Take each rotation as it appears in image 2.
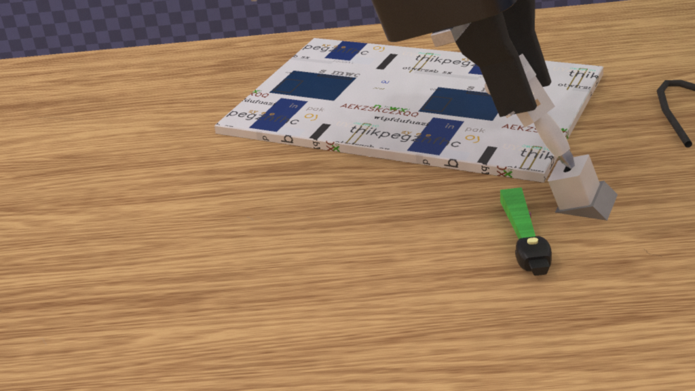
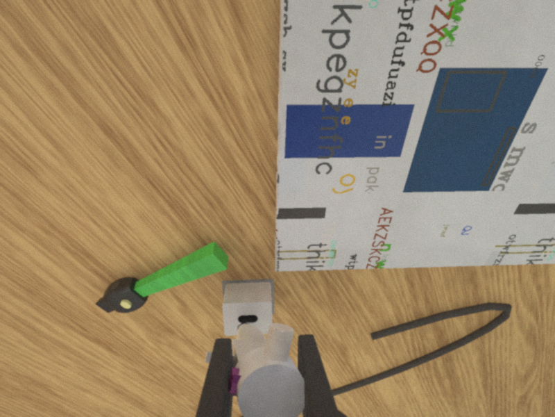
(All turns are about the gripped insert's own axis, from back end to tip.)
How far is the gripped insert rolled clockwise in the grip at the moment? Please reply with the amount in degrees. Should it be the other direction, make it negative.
14
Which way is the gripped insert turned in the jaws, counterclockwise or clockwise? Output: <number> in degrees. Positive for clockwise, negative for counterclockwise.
14
